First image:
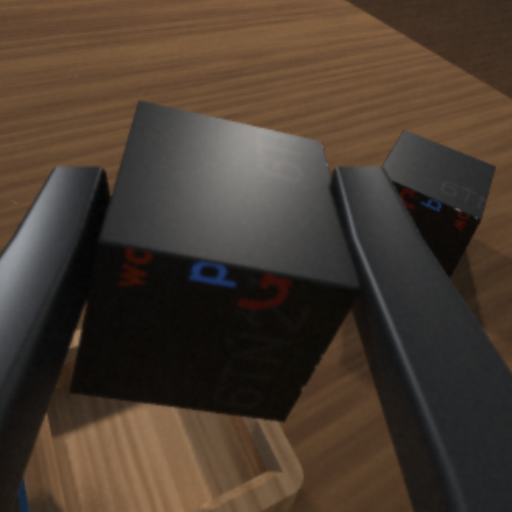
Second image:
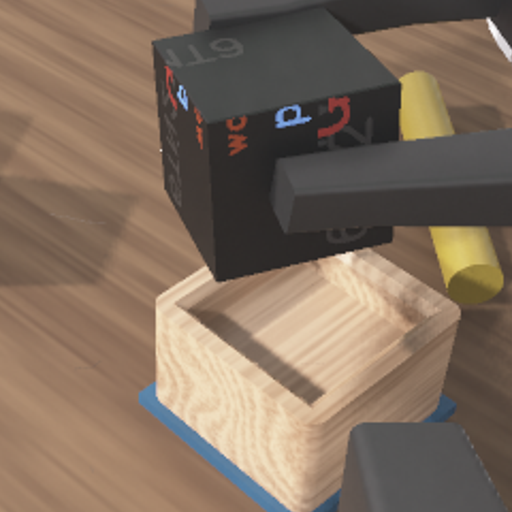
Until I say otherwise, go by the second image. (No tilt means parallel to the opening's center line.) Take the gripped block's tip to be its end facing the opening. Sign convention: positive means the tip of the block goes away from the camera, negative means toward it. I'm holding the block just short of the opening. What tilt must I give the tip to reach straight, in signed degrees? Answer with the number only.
6
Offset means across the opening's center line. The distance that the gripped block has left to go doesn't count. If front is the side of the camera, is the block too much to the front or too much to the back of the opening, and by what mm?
Too much to the back, 2 mm.
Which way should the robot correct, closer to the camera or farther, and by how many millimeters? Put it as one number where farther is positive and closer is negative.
-2 mm
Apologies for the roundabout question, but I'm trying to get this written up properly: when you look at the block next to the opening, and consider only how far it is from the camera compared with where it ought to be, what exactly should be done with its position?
Move it closer to the camera
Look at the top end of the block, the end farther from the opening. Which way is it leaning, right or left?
Left
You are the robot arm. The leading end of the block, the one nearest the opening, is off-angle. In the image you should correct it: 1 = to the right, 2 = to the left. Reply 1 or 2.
2
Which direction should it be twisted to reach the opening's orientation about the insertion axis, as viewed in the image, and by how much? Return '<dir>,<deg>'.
counterclockwise,26
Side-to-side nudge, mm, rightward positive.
9 mm
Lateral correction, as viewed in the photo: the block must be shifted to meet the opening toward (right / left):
Right
